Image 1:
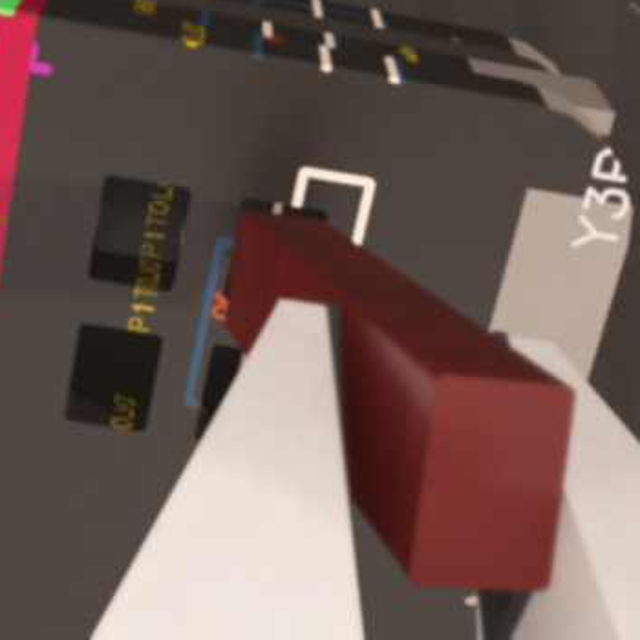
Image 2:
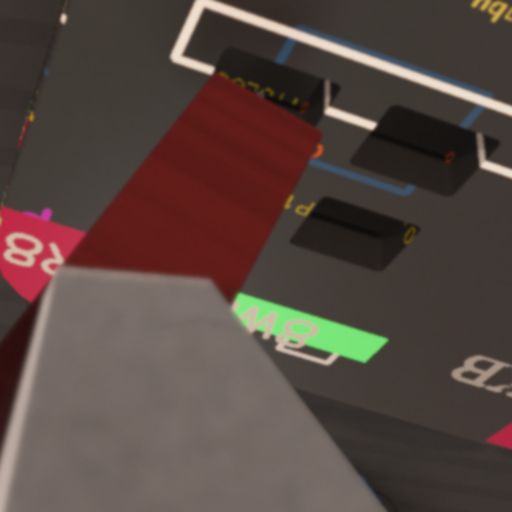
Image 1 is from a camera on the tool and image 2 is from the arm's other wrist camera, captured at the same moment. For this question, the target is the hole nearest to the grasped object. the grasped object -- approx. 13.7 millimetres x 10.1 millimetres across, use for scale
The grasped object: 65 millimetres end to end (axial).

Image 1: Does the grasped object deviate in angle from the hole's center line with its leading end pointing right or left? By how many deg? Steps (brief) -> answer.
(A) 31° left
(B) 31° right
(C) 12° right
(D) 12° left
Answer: Leading end at (274, 273)
50 mm back along its center line: (418, 411)
If it were straight, that would be at (286, 596)
The difference has a component of 138.6 px right
At about 12.83 px/mm, that's 138.6 / 12.83 = 10.8 mm
Its rear end leans asin(10.8 / 50) = 12° that way, so its leading end points left
=> D

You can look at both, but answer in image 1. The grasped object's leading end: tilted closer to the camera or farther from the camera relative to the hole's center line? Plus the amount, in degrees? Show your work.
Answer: Leading end at (274, 273)
50 mm back along its center line: (418, 411)
If it were straight, that would be at (286, 596)
The difference has a component of 150.8 px closer to the camera
At about 10.78 px/mm, that's 150.8 / 10.78 = 14.0 mm
Its rear end leans asin(14.0 / 50) = 16° that way, so its leading end points farther from the camera
=> 16° farther

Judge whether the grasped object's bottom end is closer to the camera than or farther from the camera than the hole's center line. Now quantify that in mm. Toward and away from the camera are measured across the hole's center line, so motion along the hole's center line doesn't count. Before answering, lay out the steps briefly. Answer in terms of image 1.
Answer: Image 1: leading end at (274, 273), hole at (274, 256)
Image 2: leading end at (249, 137), hole at (265, 99)
Let g be the gap along the axis, d the offset away from image 1's camera, and s the offset to the right in image 1
s ≈ -0.1 mm
In image 1 it looks 1.9 mm out along the axis: 0.48 g + 0.88 d = 1.9
In image 2 it looks 4.2 mm out along the axis: 0.66 g + 0.11 d - 0.75 s = 4.2
Solving: g = 6.5 mm, d = -1.4 mm
=> 1.4 mm closer

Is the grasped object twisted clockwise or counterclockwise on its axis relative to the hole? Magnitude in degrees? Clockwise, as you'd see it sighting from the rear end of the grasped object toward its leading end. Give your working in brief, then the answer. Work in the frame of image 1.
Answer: Across its leading end, its midline runs from (265, 332) to (283, 214)
Matched to the hole, that would run from (265, 332) to (283, 214)
So it's rolled about 0°
=> 0°
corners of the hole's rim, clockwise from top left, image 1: (242, 197), (328, 211), (305, 314), (221, 300)
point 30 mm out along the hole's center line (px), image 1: (280, 406)
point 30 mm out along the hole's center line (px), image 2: (249, 306)
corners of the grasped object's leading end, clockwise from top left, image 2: (214, 70), (324, 133), (282, 200), (179, 141)
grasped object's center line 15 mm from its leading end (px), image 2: (205, 204)
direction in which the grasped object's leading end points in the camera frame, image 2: [0.41, -0.59, 0.70]
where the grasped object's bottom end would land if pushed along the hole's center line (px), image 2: (252, 97)
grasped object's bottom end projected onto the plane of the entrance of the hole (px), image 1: (273, 245)

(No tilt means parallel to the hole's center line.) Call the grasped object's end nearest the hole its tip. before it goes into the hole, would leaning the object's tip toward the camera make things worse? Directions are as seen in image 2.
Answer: no

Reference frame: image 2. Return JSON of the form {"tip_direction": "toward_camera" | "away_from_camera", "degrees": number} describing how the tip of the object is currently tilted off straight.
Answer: {"tip_direction": "away_from_camera", "degrees": 15}
